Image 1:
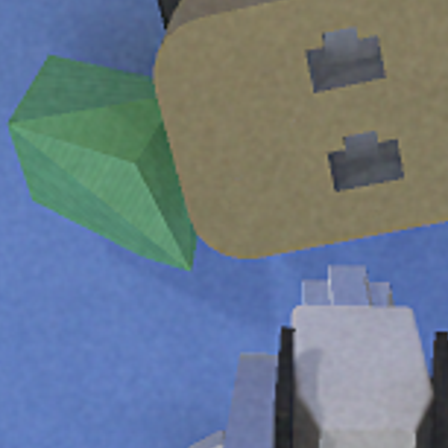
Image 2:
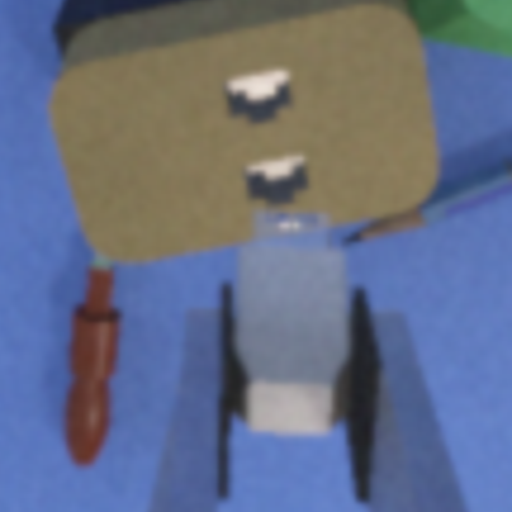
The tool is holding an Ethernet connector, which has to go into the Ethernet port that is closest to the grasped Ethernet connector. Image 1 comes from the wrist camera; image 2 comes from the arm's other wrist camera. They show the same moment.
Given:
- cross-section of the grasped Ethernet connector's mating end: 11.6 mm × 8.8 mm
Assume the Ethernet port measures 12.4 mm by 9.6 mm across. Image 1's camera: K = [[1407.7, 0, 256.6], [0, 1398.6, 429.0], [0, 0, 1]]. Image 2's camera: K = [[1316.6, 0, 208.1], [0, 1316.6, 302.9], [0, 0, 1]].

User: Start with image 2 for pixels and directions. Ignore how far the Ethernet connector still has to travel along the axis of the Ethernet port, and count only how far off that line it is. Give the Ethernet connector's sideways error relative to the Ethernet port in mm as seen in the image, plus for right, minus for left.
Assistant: +4.1 mm

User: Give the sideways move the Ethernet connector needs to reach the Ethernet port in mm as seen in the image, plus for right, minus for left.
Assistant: -4.1 mm

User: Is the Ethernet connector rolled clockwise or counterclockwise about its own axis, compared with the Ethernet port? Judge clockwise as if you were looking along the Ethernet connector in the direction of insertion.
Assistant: clockwise

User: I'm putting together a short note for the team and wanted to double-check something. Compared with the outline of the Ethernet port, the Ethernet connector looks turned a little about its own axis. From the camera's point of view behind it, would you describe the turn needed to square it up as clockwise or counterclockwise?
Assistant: Counterclockwise

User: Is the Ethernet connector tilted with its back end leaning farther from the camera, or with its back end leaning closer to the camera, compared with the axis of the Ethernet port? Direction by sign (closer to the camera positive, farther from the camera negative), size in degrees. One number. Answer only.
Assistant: -3.1

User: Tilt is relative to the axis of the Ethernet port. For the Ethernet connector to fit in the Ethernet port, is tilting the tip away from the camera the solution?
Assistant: Yes
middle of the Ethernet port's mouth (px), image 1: [365, 165]
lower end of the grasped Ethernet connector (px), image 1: [345, 303]
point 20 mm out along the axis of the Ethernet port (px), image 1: [368, 206]
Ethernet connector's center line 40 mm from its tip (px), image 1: [362, 433]
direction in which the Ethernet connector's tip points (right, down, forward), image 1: [0.01, -0.45, 0.90]
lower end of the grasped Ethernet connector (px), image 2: [290, 230]
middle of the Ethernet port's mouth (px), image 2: [258, 94]
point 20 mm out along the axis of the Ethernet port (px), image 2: [259, 131]
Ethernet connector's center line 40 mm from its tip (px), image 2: [290, 378]
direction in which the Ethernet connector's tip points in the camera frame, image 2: [0.06, -0.52, 0.85]
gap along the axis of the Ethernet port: 60.1 mm
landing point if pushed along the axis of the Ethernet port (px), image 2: [279, 99]
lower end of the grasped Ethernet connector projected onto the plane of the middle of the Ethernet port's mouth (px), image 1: [341, 160]

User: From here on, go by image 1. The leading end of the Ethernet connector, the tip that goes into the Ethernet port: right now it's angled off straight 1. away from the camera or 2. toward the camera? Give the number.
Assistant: 1
